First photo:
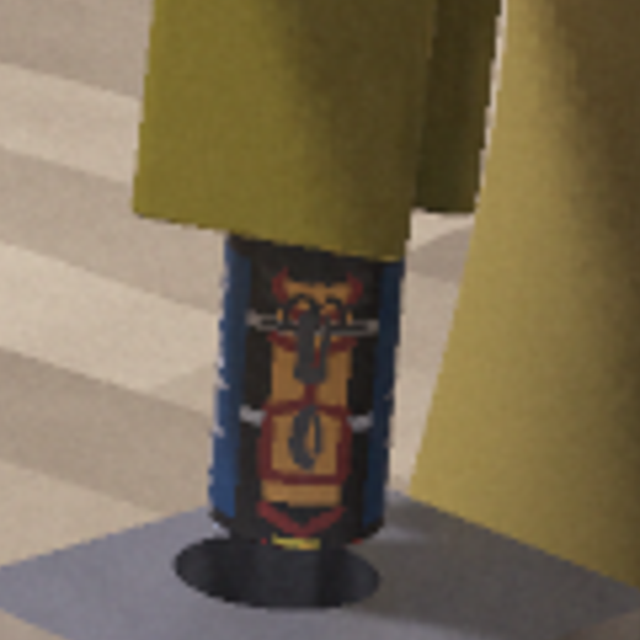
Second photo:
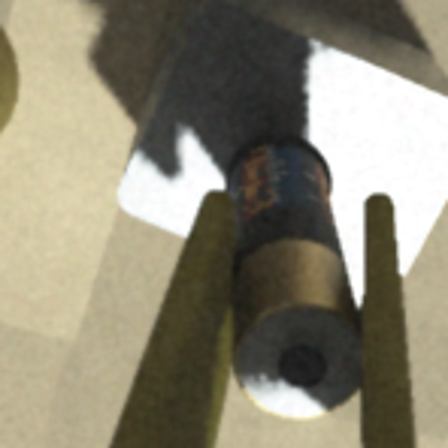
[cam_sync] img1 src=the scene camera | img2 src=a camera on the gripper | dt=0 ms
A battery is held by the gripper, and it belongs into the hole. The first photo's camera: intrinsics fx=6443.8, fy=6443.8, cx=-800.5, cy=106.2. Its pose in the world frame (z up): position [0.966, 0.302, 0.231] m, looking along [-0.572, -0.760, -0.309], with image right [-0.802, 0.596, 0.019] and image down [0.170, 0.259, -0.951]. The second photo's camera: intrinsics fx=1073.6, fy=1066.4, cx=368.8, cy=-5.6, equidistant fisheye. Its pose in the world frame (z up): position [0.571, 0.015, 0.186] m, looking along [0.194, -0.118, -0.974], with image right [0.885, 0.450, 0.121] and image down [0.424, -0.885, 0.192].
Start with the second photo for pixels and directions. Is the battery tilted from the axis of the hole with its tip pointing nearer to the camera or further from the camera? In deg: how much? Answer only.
0 degrees

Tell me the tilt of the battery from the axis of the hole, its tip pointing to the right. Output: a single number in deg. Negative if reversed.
0

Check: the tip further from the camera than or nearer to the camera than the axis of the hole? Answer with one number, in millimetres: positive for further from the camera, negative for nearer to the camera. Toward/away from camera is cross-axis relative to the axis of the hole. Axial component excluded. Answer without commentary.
-1.2
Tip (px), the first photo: (295, 518)
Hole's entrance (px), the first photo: (276, 571)
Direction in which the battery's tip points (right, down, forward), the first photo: [-0.02, 0.95, 0.31]
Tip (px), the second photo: (278, 189)
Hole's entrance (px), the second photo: (278, 184)
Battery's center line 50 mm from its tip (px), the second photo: (301, 364)
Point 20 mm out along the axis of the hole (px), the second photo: (285, 238)
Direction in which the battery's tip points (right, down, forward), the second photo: [-0.12, -0.19, 0.97]
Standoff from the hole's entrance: 4.8 mm
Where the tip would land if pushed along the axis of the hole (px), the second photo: (277, 177)
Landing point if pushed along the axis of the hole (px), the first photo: (290, 573)

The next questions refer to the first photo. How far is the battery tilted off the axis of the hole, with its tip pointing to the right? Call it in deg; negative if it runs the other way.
0
